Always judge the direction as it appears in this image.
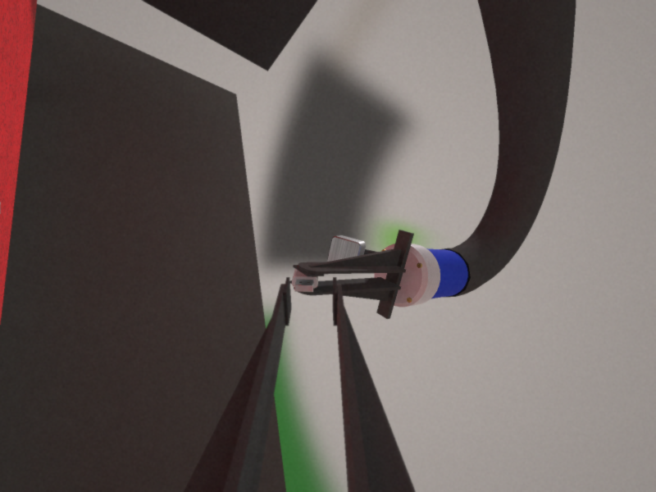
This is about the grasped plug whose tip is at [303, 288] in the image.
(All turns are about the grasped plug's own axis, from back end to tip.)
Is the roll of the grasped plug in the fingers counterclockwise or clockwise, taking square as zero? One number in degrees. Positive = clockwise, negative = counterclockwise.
-10.1
